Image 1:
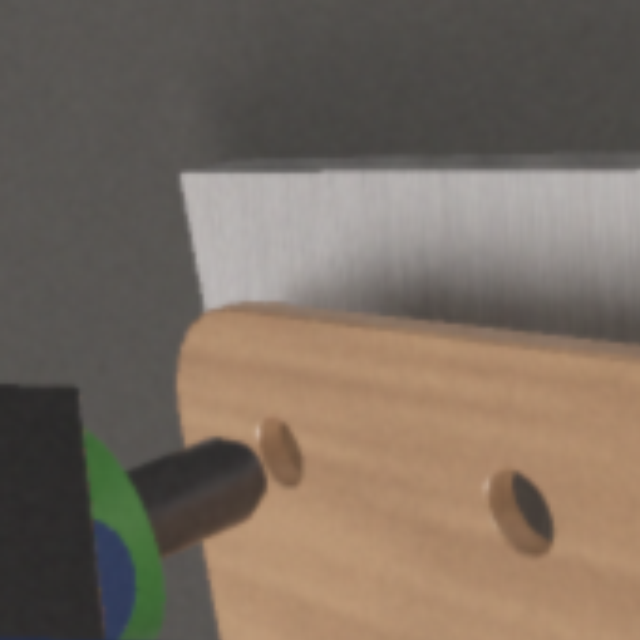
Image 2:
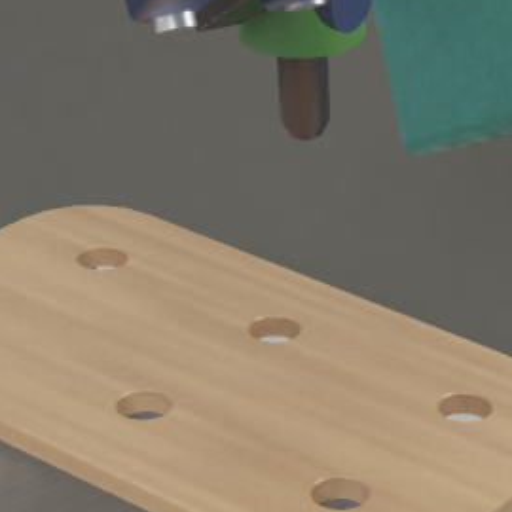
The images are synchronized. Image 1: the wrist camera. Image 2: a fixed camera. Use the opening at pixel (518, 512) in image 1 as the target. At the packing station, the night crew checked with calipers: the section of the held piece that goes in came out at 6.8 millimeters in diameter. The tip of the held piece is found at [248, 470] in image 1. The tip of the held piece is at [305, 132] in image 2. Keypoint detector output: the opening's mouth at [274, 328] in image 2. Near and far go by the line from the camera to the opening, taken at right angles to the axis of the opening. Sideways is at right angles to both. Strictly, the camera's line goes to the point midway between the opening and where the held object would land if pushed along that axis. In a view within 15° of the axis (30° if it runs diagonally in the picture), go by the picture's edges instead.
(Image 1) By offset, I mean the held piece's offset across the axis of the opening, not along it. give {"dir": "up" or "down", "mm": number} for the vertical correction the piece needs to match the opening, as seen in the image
{"dir": "down", "mm": 10}
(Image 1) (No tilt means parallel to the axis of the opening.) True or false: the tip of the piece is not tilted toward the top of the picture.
False
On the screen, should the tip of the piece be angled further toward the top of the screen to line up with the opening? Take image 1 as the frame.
No
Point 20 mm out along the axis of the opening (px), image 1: [342, 587]
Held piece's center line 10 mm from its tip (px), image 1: [147, 513]
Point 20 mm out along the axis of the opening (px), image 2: [273, 196]
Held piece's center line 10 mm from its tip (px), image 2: [302, 64]
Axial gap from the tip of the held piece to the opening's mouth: 25 mm
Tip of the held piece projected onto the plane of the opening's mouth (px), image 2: [305, 294]
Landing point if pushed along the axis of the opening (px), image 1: [469, 389]
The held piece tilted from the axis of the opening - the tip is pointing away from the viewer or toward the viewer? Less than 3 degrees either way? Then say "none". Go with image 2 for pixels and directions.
none
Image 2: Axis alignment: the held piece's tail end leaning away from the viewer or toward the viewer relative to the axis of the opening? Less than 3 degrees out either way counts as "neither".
neither
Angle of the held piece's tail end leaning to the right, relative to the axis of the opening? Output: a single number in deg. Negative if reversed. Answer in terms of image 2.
-2
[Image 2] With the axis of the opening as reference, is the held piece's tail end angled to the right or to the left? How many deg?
Left, 2 degrees
